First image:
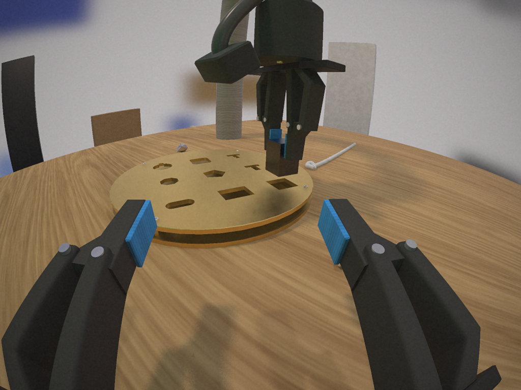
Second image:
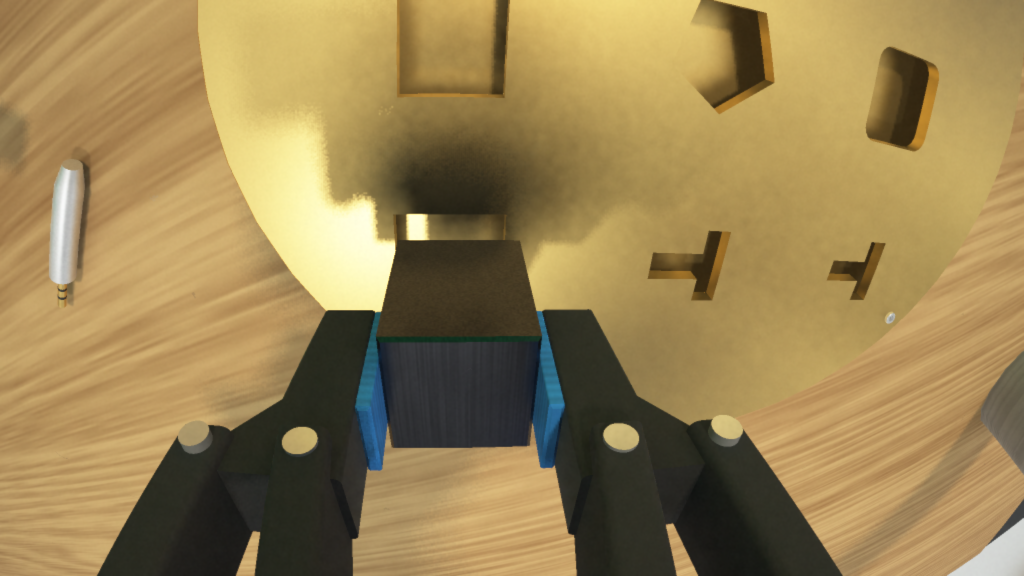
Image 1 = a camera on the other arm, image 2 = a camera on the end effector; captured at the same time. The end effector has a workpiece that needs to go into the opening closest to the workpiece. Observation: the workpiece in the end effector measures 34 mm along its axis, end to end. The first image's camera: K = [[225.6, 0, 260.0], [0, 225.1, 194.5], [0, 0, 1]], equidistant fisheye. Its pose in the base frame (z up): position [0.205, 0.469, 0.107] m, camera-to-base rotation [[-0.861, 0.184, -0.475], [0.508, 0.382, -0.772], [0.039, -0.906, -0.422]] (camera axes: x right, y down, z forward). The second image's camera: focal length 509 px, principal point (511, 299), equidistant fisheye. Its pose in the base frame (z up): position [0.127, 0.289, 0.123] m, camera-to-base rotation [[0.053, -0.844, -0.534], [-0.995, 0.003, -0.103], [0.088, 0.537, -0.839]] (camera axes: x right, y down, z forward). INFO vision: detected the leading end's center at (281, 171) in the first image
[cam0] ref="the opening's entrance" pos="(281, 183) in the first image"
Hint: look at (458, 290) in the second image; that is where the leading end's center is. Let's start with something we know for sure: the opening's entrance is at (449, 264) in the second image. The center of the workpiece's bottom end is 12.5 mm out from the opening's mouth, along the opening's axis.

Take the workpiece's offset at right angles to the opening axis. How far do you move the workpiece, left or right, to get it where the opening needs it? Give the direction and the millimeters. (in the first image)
1.6 mm right
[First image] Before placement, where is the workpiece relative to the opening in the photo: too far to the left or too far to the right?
It's too far to the left.
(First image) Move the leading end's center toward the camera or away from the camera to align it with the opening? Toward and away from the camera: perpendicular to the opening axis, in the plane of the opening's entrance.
toward
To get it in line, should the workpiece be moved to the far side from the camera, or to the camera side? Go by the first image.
To the camera side, 1.5 mm.
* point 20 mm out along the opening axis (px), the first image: (283, 165)
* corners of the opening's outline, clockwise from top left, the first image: (265, 181), (284, 177), (298, 185), (278, 189)
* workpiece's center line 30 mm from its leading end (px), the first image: (283, 144)
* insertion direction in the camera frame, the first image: [-0.04, 0.91, 0.42]
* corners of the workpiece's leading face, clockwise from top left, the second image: (401, 241), (516, 241), (510, 334), (407, 335)
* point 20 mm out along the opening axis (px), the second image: (448, 311)
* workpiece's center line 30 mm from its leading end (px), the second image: (459, 385)
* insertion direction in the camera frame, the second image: [-0.09, -0.54, 0.84]
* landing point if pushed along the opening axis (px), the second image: (458, 262)
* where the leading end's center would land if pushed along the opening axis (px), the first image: (280, 182)
